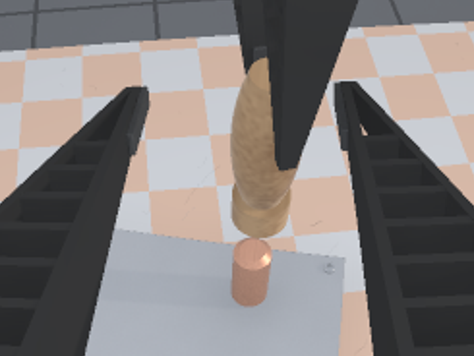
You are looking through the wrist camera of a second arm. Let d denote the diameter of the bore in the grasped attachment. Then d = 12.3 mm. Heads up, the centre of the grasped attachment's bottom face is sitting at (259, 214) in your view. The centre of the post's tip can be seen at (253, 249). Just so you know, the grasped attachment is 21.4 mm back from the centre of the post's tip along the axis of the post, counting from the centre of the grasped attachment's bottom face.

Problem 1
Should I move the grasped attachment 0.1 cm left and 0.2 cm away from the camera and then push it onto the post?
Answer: Yes. It's already straight, so go ahead.
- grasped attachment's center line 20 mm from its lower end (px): (264, 171)
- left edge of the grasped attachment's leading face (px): (231, 212)
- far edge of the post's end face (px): (254, 239)
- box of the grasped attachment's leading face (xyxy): [231, 191, 288, 238]
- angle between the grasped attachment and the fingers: 5.2°
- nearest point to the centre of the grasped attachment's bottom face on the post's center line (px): (256, 209)
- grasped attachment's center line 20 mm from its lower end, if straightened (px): (263, 171)
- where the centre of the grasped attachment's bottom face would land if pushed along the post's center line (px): (255, 254)
